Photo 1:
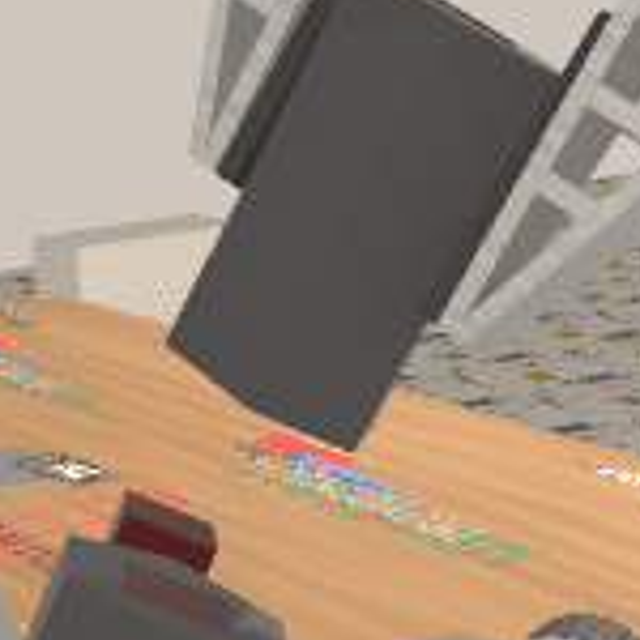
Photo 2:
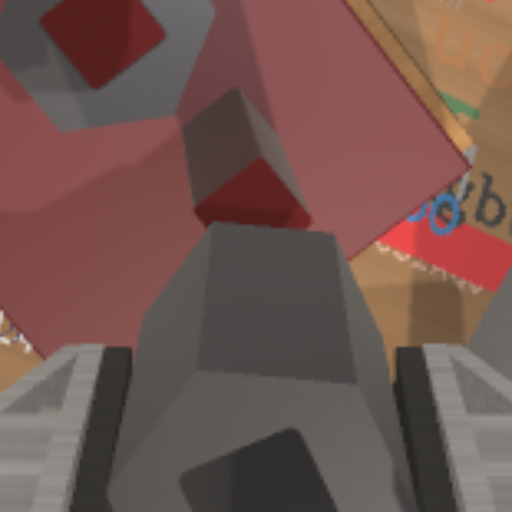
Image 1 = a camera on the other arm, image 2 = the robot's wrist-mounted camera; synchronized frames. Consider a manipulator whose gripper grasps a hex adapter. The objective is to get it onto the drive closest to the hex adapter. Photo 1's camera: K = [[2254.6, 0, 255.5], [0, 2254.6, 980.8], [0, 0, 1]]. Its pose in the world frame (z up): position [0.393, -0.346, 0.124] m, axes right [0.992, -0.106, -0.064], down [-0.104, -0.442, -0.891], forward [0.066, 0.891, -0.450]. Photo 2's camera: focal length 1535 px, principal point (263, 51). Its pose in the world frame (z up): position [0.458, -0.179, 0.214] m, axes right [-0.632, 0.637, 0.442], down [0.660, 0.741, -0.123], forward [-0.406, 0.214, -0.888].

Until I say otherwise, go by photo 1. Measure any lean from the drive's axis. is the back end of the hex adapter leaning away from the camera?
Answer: no
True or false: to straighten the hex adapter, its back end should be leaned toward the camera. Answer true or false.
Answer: false
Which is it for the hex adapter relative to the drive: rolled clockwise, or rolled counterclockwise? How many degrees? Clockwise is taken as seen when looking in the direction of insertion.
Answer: Clockwise, 13°
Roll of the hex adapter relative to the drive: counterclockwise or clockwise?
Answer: Clockwise
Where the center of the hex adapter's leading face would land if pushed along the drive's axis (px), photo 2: (251, 280)
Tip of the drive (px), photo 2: (253, 215)
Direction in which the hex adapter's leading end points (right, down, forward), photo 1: [-0.47, 0.78, 0.42]
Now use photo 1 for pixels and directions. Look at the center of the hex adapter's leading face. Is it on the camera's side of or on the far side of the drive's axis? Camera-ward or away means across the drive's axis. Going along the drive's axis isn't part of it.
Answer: Far side
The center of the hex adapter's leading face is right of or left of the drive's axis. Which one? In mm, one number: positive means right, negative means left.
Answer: 4
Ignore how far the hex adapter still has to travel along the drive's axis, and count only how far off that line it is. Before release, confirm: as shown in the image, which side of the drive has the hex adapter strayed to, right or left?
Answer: Right
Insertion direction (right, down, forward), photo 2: [-0.09, -0.18, 0.98]
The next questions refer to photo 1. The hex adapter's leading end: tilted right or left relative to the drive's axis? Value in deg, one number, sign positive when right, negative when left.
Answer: -4
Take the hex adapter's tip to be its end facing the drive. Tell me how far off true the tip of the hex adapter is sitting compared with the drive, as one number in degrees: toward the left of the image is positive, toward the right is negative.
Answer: 4°
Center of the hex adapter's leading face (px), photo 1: (268, 390)
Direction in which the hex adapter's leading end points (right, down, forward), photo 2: [0.00, -0.18, 0.98]
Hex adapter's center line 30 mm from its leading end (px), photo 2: (263, 461)
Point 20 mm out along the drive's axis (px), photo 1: (254, 323)
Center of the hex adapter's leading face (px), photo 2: (263, 326)
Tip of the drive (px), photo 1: (171, 519)
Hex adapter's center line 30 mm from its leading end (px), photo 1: (423, 98)
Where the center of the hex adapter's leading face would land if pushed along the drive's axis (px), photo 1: (211, 521)
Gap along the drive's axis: 14 mm
